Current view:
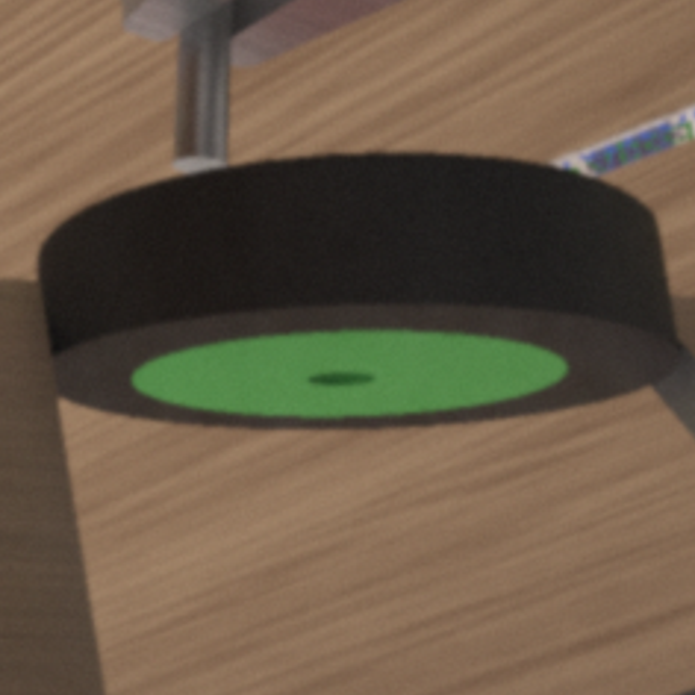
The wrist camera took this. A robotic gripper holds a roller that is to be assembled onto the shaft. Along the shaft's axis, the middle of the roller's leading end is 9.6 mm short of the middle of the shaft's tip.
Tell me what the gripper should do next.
Swing the roller's rear end 5 degrees to the left, pivoting on its leading end. Shift the roller 11.1 mm to the left and 8.2 mm further from the camera. Then slide it straight on.
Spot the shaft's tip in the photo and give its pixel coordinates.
(200, 165)
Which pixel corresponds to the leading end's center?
(330, 248)
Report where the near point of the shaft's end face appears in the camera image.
(199, 157)
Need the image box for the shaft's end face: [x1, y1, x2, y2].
[172, 157, 227, 174]
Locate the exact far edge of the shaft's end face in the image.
(200, 174)
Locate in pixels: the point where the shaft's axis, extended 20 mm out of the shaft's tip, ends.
(192, 382)
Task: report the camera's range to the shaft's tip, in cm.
14.0 cm
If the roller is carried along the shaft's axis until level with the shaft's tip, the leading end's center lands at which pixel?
(330, 140)
